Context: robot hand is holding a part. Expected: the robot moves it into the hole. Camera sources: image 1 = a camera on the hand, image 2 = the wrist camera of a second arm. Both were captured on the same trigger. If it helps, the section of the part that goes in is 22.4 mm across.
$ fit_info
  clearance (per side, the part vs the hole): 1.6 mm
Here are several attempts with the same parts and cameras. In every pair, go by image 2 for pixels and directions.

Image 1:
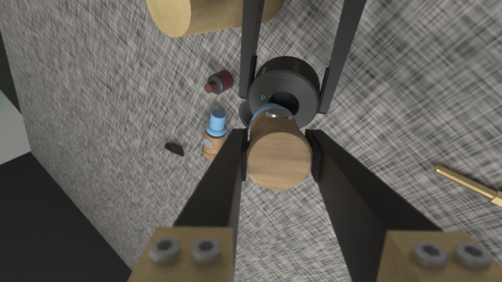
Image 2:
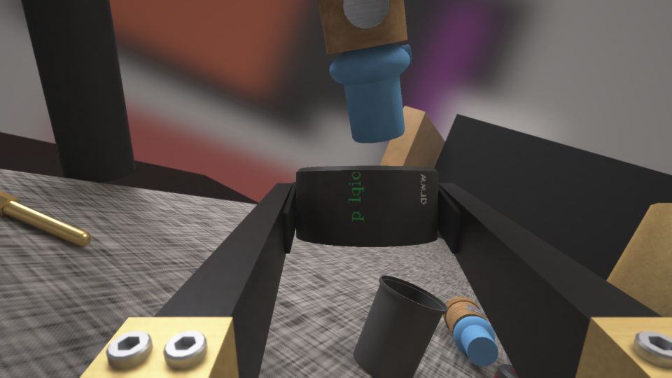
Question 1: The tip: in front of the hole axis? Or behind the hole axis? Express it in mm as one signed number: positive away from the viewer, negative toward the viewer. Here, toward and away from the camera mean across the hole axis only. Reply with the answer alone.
4.0
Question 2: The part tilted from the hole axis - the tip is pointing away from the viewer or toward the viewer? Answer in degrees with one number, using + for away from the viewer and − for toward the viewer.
21
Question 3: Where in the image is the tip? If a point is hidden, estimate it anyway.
(378,135)
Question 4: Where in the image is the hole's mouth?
(362,169)
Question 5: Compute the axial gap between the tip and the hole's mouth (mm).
14.3

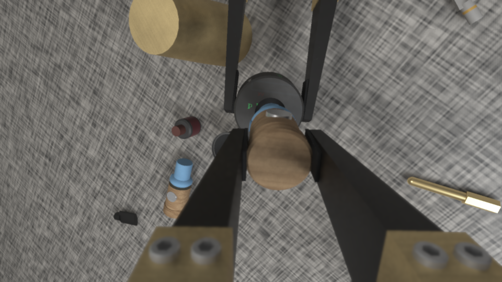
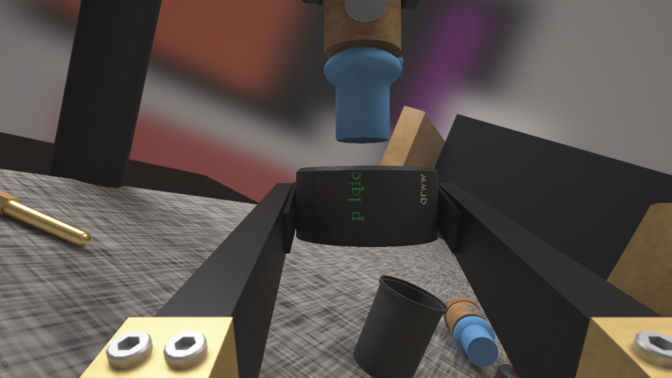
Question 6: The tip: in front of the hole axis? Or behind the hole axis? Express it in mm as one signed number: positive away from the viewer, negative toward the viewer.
0.0
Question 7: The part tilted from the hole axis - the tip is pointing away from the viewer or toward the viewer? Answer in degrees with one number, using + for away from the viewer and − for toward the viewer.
0
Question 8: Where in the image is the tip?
(362,140)
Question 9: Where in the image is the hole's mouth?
(362,169)
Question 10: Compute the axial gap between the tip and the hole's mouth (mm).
11.9

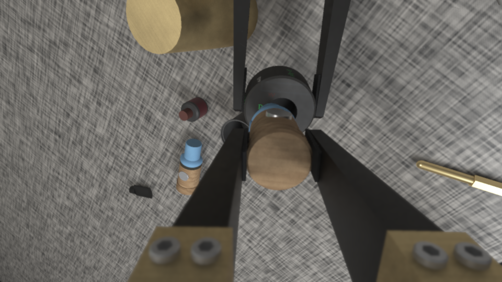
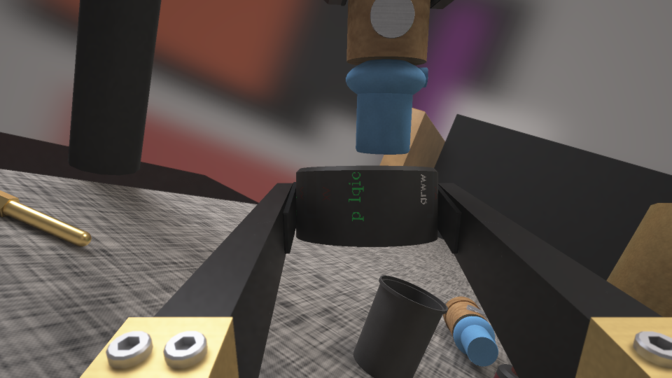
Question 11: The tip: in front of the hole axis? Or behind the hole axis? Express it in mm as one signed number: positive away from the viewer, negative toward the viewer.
1.8
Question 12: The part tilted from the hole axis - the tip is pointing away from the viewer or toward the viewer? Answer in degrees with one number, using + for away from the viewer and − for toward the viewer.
10
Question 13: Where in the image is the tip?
(382,151)
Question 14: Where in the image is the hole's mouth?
(362,169)
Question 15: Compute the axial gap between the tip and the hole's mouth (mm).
7.2
